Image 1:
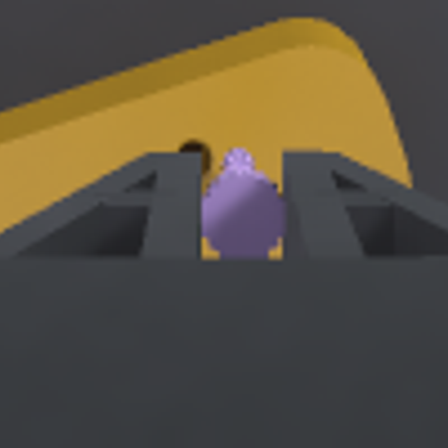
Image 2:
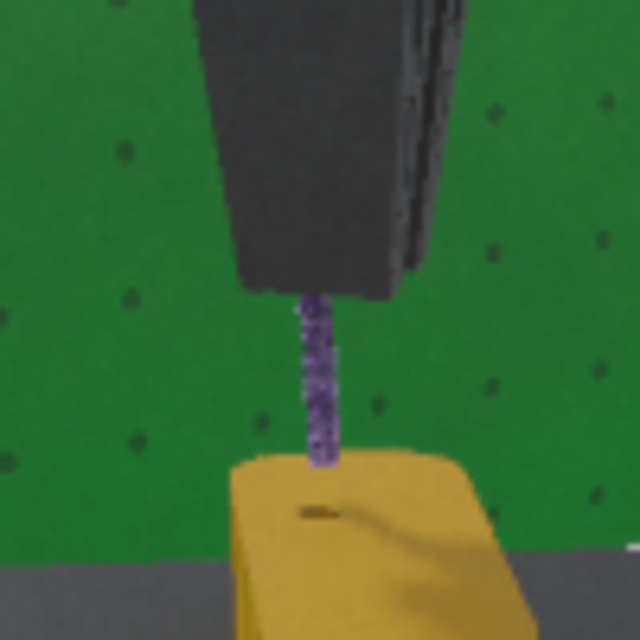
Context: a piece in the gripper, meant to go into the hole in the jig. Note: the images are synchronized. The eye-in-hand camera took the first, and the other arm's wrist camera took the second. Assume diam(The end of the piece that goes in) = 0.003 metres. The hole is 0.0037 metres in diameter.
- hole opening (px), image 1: (193, 161)
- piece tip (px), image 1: (238, 163)
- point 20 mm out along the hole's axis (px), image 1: (190, 221)
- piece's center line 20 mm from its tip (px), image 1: (242, 215)
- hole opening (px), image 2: (320, 512)
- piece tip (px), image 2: (324, 463)
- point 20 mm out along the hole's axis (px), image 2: (317, 286)
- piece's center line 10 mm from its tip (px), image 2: (318, 352)
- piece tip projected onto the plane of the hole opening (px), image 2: (325, 498)
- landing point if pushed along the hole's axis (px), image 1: (237, 155)
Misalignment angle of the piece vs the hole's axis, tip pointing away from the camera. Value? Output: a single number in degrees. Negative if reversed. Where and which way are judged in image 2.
-1
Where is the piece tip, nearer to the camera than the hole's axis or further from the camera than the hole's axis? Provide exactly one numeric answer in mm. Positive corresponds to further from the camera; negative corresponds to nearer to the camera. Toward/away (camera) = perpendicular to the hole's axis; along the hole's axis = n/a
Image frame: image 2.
+4.3
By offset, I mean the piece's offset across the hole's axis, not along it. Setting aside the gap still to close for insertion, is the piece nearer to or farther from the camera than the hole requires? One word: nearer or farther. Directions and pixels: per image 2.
farther
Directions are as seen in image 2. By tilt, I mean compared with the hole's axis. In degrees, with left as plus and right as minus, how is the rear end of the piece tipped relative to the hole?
+3°
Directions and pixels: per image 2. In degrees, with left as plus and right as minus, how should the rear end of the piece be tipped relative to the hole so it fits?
-3°
